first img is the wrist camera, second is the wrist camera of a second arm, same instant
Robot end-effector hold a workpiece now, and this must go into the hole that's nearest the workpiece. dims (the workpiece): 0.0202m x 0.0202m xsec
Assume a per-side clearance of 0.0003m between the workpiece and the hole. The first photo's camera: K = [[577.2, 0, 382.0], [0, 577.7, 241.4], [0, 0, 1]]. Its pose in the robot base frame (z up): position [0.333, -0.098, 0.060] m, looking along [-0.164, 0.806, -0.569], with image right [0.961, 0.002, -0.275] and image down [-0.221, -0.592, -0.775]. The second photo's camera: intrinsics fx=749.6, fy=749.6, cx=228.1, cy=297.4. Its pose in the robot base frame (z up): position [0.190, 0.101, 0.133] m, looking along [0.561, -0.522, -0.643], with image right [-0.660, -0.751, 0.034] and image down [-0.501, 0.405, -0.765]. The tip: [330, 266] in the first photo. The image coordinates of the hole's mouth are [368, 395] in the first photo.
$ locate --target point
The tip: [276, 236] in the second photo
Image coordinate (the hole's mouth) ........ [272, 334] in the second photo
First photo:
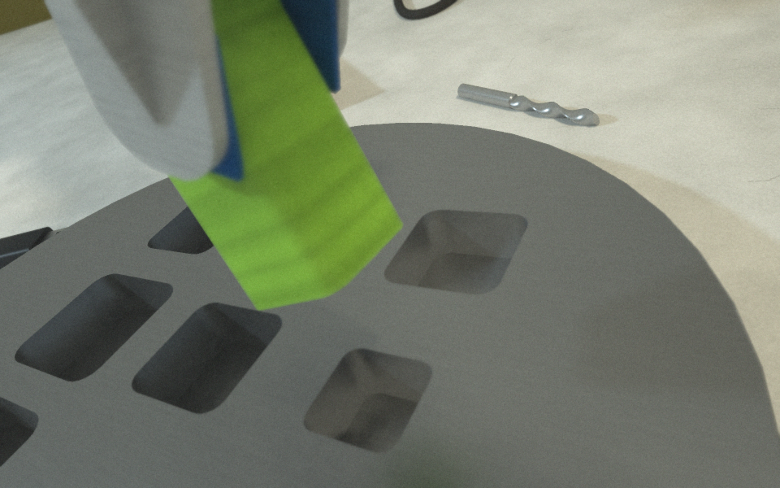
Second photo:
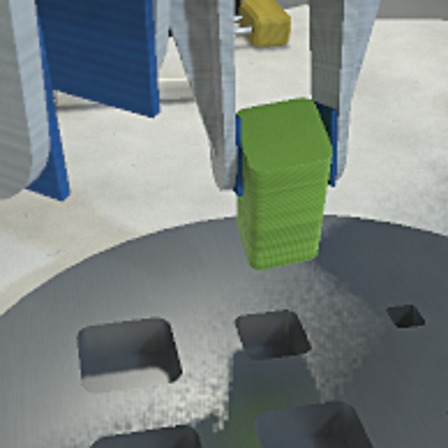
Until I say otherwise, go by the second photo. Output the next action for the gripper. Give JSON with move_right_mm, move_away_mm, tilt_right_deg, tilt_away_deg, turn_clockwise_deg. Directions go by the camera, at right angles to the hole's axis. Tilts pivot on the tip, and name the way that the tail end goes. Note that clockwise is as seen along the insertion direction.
{"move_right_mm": 1.4, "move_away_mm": -4.6, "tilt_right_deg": 1, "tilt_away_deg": 21, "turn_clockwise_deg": 0}
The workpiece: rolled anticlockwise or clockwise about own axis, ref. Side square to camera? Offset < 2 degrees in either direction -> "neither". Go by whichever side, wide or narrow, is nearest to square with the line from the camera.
anticlockwise
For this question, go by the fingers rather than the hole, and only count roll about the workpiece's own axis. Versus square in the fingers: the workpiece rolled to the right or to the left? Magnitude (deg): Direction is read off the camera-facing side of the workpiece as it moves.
1 degree right
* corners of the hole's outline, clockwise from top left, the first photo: [350, 345], [438, 364], [390, 457], [296, 426]
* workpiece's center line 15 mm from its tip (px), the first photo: [278, 181]
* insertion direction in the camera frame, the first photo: [0.28, 0.78, 0.57]
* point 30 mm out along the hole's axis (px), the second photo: [279, 257]
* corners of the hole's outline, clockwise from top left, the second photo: [232, 316], [294, 308], [314, 352], [248, 362]
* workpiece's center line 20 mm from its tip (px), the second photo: [279, 194]
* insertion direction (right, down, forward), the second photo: [-0.03, 0.77, 0.64]
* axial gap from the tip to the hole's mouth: 33.9 mm
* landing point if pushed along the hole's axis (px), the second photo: [268, 323]
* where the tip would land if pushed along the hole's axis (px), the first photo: [389, 402]
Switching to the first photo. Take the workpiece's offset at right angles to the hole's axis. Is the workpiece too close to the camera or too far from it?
Too close
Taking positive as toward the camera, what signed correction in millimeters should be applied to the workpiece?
-3.7 mm
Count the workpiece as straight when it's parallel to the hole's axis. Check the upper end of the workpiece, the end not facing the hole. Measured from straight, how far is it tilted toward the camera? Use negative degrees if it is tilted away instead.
-20°
